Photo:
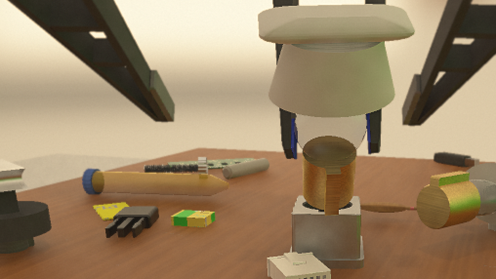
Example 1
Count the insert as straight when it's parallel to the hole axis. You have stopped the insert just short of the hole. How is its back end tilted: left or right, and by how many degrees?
Right, 2°

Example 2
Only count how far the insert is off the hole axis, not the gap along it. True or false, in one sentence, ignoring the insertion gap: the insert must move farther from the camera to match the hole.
True, it must move farther from the camera.

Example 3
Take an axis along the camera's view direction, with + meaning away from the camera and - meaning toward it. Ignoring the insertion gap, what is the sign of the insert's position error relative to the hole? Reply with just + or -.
-

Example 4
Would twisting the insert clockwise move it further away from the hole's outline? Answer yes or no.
No

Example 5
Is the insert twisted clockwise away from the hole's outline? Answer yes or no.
No

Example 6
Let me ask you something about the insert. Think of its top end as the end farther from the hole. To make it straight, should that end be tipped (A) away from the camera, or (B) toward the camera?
A
